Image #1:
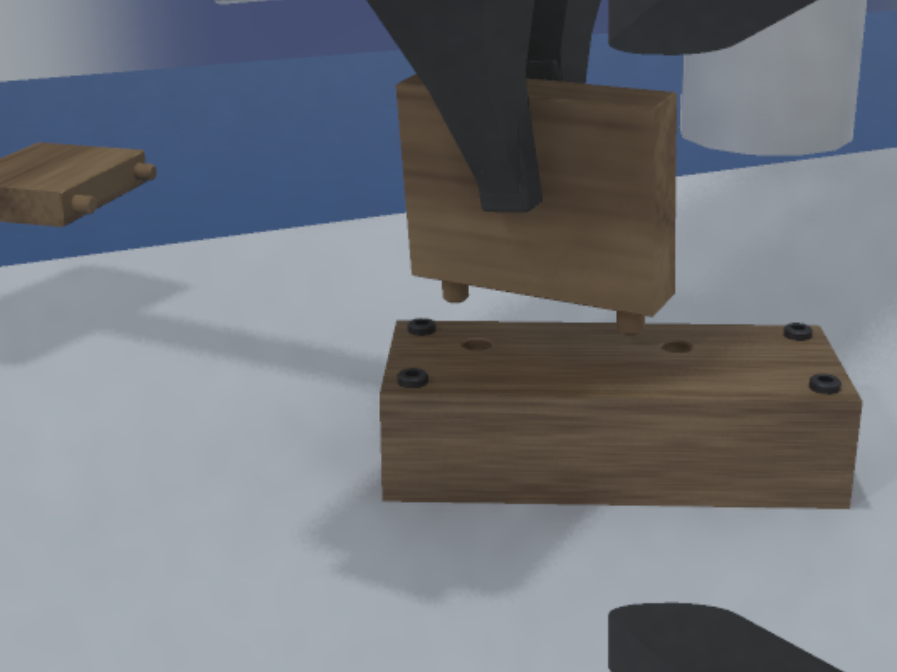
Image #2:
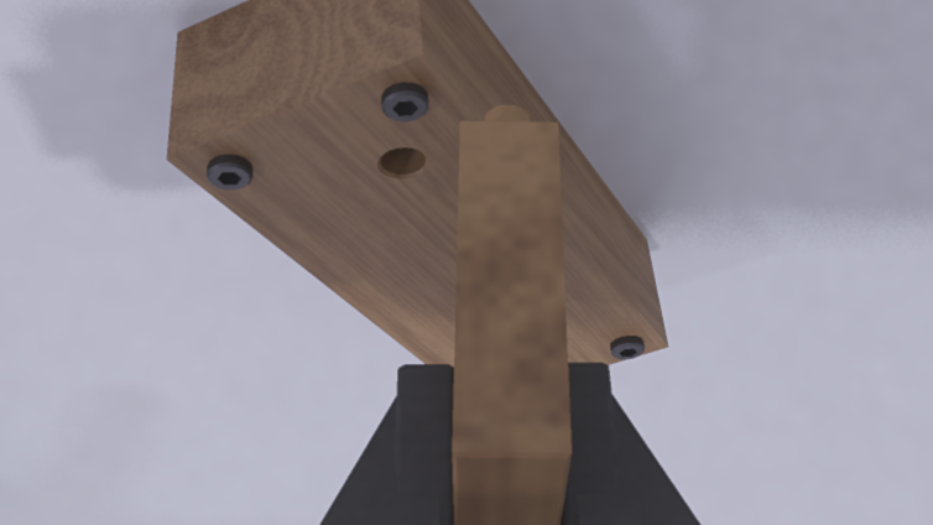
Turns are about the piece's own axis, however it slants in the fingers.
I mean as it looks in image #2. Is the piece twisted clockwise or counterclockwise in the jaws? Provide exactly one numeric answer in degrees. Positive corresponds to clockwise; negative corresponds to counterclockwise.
0

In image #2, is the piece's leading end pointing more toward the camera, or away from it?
away

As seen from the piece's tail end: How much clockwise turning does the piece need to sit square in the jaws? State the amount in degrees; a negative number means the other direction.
0
